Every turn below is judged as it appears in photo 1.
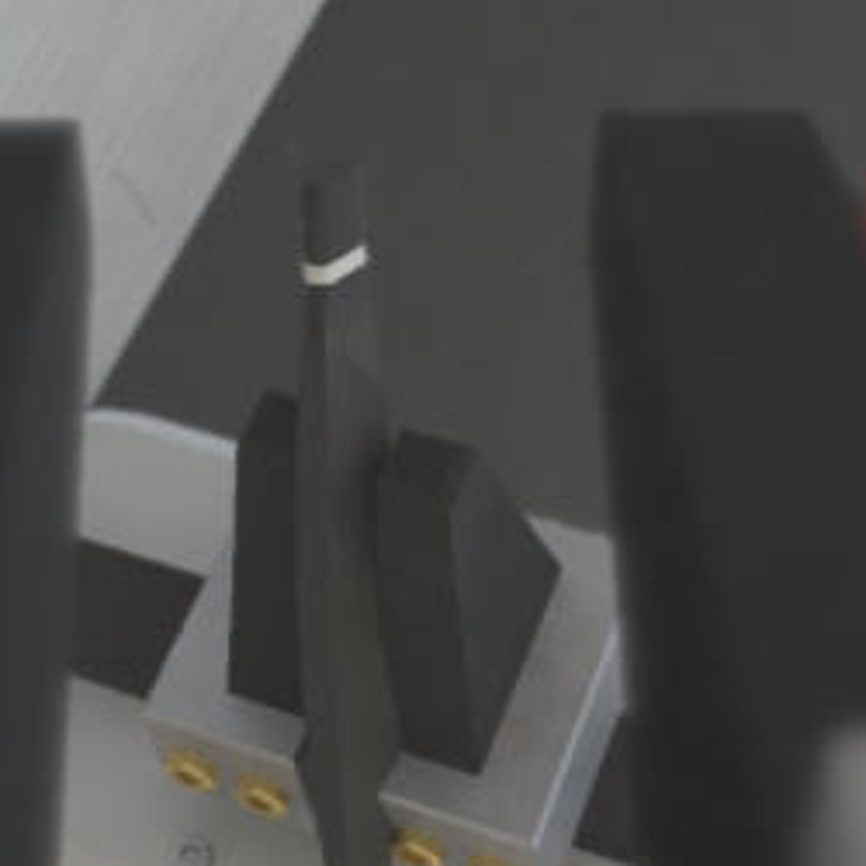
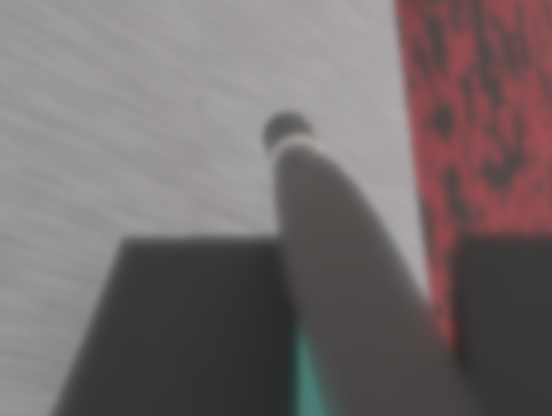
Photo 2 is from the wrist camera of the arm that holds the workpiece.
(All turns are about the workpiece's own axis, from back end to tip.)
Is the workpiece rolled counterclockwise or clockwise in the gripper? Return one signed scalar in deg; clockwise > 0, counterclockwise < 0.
14

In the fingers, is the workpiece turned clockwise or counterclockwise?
Clockwise
